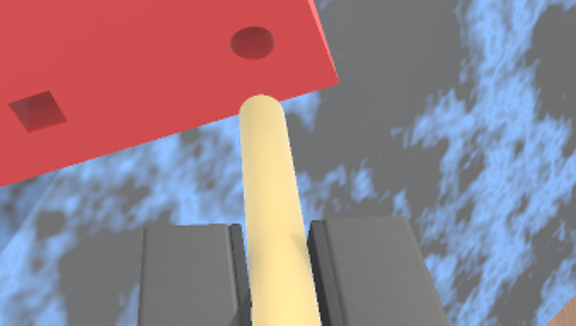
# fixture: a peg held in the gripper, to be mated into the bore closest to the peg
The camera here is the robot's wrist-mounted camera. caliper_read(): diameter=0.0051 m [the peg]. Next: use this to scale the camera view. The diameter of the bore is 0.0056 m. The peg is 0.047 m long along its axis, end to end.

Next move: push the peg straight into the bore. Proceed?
Not yet. Tilt the peg's rear end 21 deg away from the viewer, pivoting on its tip. Shift the peg 0.7 mm to the right and 0.9 mm toward the viewer. Then guide it straight in.

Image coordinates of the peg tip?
[261, 116]

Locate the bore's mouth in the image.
[252, 44]

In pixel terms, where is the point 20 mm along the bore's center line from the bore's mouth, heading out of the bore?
[279, 170]

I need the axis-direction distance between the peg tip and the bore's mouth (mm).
11.1 mm

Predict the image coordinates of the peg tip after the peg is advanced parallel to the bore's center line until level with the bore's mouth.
[248, 50]
